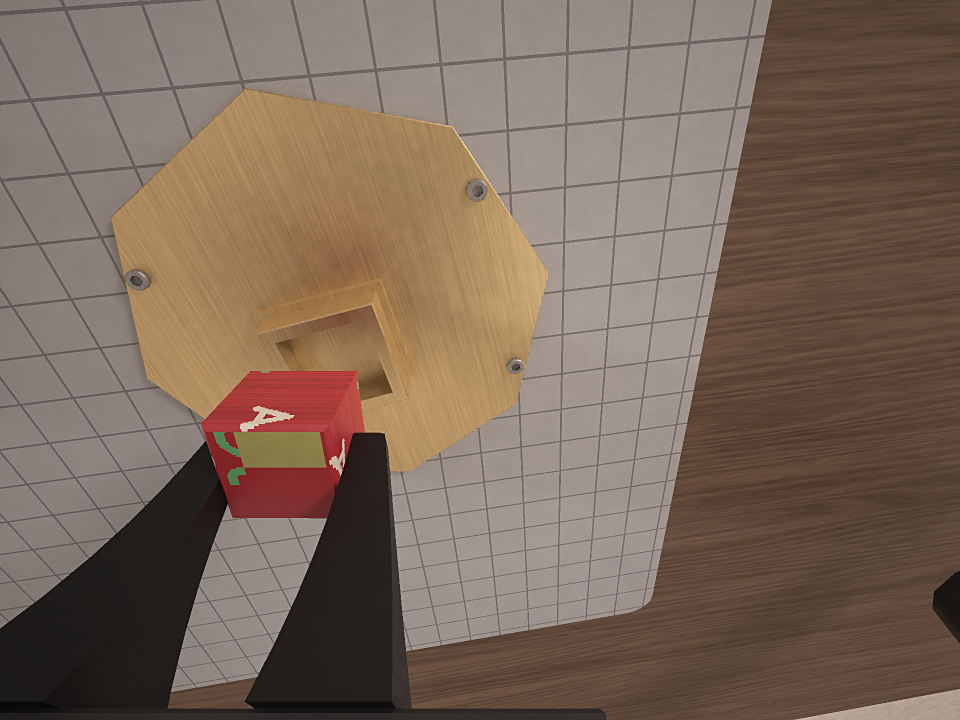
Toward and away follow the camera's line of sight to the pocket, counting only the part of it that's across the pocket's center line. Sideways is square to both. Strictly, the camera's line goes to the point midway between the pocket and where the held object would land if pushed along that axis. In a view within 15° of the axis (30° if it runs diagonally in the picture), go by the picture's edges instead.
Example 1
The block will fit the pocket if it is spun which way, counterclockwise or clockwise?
counterclockwise

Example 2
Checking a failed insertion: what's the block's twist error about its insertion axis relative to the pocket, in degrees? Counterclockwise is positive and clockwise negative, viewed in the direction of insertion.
-13.4°

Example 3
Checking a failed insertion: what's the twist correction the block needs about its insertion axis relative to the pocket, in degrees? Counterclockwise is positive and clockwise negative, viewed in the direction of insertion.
13.4°

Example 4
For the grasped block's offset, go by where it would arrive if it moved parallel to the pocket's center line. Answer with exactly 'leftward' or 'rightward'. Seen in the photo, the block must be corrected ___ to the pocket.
rightward

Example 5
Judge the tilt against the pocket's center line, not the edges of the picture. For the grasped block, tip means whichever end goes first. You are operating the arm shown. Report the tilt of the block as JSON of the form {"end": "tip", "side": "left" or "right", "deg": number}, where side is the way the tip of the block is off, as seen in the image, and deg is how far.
{"end": "tip", "side": "right", "deg": 7.5}

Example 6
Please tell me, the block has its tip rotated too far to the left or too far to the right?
Too far to the right.

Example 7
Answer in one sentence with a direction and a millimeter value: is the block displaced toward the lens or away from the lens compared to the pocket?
It is displaced 1.6 mm toward the lens.

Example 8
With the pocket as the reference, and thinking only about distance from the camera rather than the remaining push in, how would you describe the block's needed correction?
Further from the camera
